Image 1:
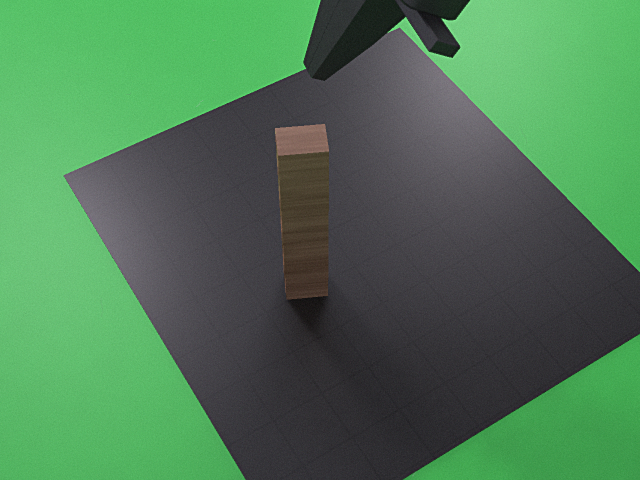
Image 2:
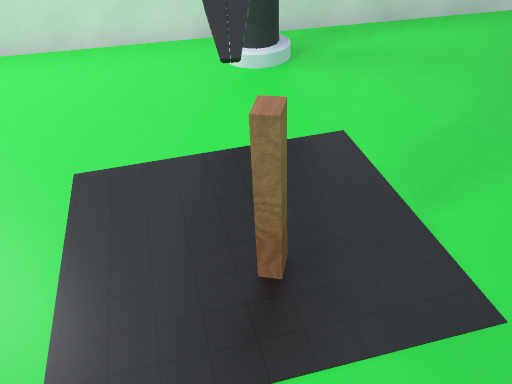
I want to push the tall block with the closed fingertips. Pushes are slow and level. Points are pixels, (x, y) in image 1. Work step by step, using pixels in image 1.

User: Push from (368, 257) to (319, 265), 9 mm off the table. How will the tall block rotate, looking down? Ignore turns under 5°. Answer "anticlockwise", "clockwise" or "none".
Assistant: Center of mass: (304, 219)
Looking along the push, its line passes 5 mm right of the center of mass.
Pushing on the right turns it counterclockwise.
Answer: anticlockwise
